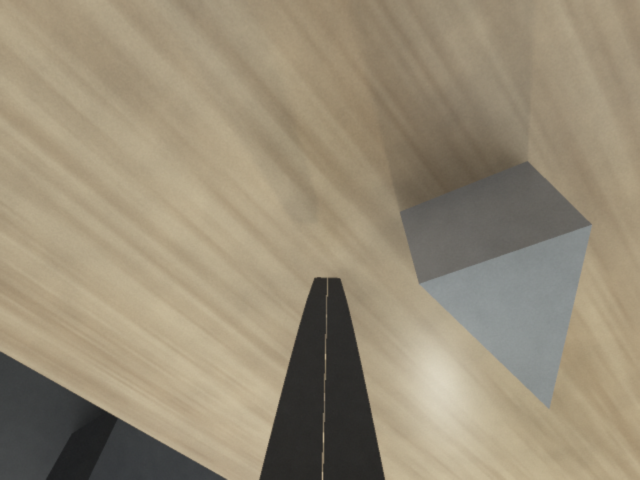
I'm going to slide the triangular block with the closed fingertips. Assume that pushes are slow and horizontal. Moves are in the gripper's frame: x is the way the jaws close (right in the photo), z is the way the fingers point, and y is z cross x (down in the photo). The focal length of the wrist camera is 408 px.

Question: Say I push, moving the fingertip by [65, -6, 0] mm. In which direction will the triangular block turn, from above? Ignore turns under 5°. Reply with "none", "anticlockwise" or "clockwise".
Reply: anticlockwise

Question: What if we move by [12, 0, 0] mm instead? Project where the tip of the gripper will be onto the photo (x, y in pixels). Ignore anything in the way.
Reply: [361, 285]

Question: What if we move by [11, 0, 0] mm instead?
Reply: [357, 284]

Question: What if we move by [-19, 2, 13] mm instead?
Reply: [279, 265]
